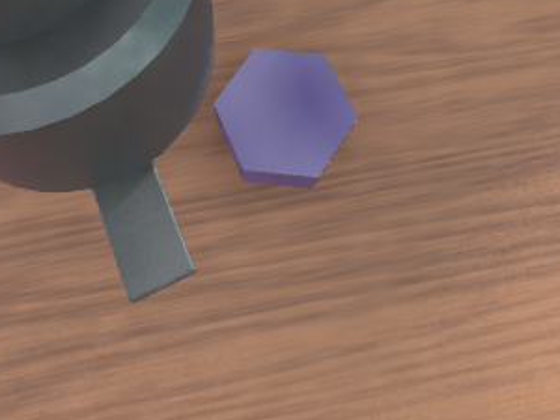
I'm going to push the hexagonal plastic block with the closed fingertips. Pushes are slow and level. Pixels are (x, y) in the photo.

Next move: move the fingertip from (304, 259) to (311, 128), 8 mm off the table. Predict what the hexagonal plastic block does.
It slides, and turns counterclockwise by about 30° (seen from above).
